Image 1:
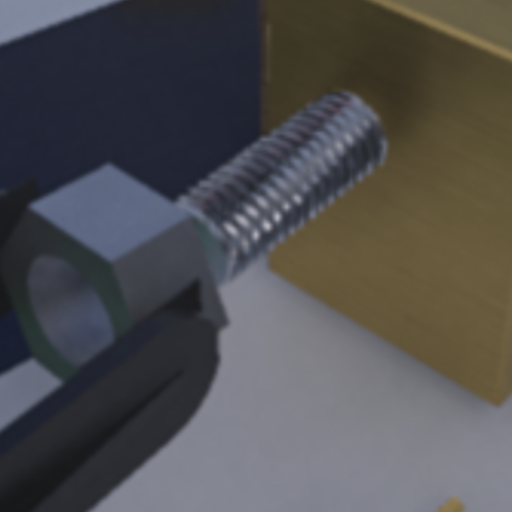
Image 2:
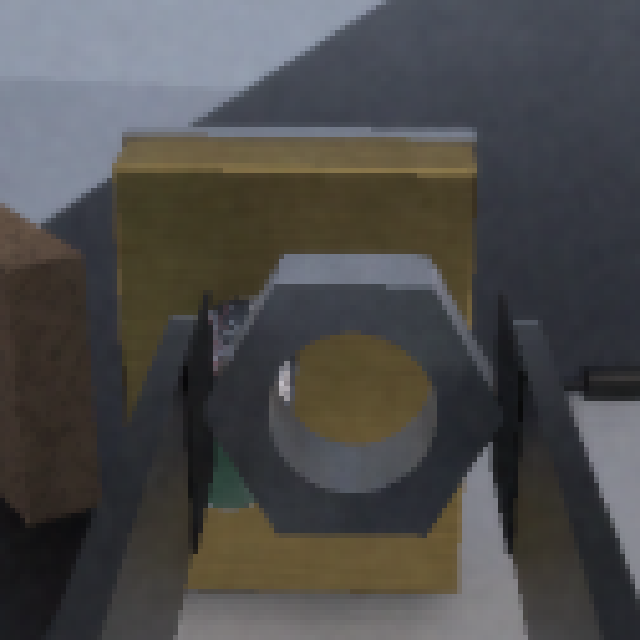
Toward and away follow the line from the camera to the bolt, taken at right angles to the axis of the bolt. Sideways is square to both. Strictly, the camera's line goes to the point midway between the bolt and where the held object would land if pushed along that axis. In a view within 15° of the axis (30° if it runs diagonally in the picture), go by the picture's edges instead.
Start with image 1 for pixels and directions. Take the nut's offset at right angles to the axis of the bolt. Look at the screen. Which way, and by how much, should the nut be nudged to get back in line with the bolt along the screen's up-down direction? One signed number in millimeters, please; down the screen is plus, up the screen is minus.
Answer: +1.8 mm
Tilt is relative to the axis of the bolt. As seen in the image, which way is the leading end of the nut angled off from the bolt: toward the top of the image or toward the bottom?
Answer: bottom
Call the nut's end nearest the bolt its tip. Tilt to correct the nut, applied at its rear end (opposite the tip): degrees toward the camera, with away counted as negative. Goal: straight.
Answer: -4°
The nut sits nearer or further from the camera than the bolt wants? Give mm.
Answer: Nearer, 35.8 mm.
